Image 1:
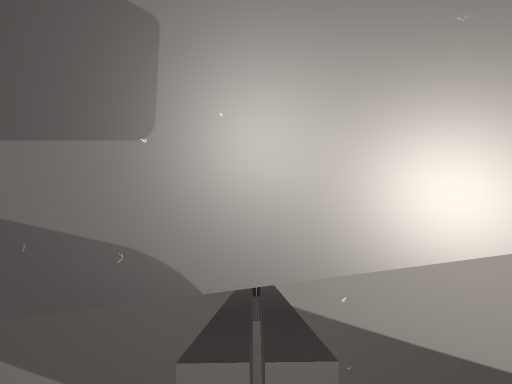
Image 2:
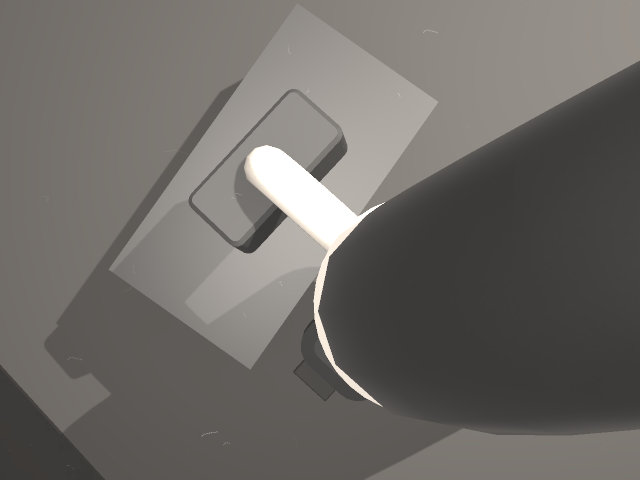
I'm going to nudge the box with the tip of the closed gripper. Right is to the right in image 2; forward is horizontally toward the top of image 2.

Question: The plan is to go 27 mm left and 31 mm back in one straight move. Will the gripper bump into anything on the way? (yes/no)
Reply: no
